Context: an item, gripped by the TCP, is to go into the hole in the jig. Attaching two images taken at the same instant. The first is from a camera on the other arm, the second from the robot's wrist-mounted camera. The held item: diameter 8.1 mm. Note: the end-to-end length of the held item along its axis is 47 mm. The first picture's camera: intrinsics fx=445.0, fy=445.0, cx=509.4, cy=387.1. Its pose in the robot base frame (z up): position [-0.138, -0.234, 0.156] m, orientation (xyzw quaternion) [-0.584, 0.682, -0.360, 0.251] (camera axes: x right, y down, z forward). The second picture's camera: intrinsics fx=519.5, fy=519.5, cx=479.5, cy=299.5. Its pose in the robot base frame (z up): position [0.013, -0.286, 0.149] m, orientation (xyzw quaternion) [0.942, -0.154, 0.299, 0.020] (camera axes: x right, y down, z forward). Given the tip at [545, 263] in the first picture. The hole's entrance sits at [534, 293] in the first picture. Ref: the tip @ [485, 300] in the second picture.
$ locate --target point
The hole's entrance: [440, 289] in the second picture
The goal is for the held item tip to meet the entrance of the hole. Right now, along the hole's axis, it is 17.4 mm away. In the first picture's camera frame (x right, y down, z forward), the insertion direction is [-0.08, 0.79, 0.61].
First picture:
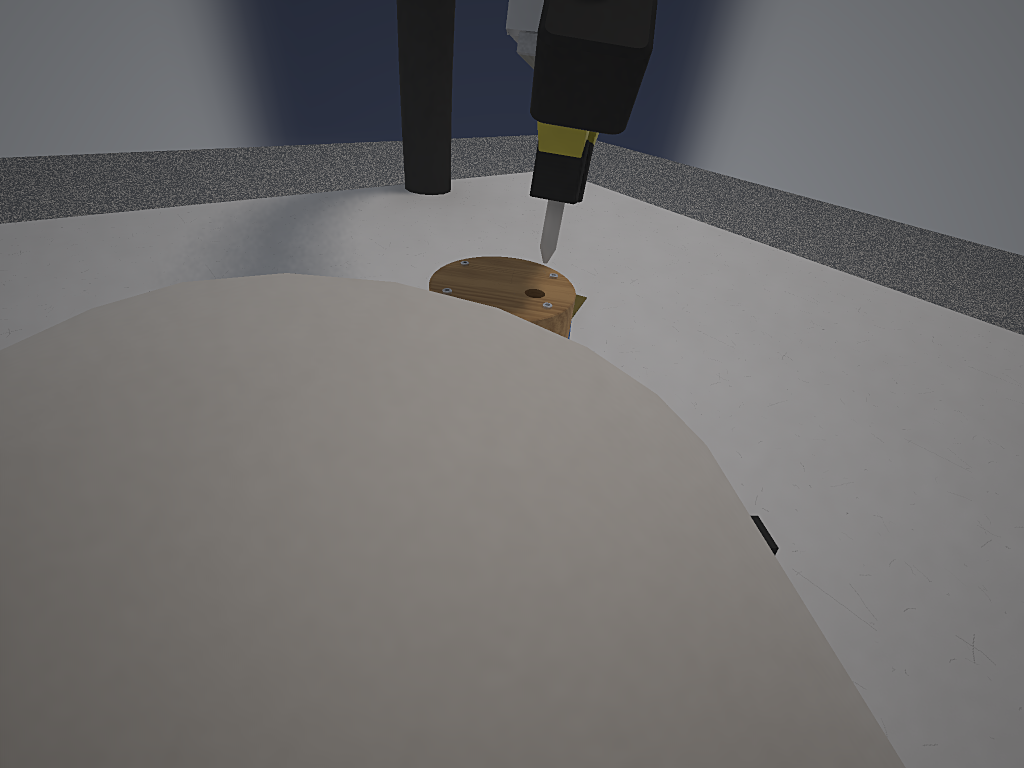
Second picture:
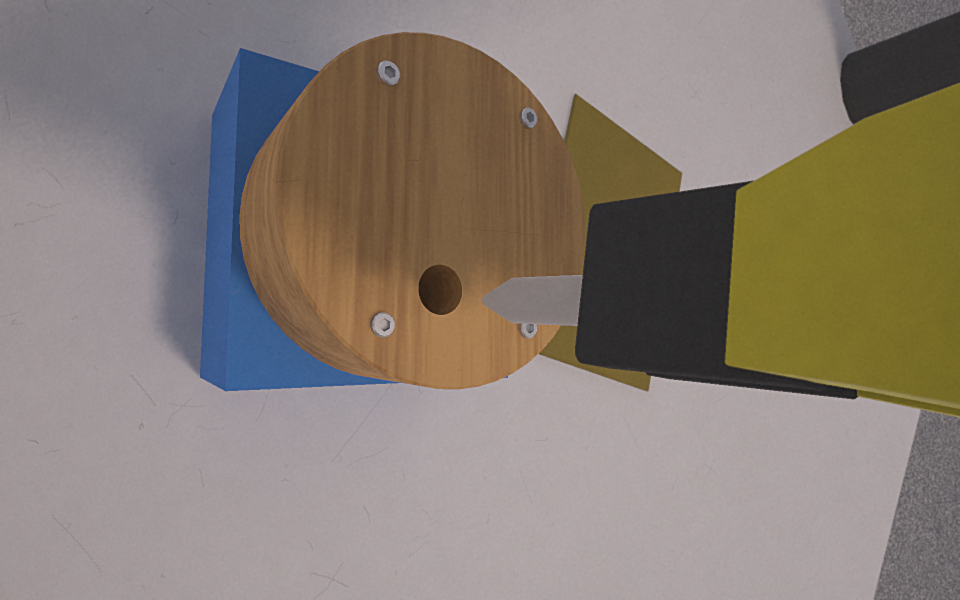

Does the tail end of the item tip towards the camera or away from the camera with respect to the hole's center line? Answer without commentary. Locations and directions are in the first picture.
away
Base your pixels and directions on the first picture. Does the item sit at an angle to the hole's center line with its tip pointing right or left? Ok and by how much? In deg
3 degrees left
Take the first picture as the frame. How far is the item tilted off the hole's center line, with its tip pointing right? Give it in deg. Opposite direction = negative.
-3
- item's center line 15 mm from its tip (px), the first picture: [550, 232]
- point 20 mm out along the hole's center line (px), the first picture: [539, 256]
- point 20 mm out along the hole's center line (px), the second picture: [495, 282]
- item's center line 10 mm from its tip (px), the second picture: [527, 300]
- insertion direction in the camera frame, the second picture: [-0.57, 0.05, 0.82]
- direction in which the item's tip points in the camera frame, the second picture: [-0.72, 0.00, 0.70]
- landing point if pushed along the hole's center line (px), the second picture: [439, 304]
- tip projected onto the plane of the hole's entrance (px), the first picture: [540, 294]
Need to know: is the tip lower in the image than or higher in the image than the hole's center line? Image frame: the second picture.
lower
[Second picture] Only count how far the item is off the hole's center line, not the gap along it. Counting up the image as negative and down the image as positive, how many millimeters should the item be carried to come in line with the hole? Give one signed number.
-3.2 mm
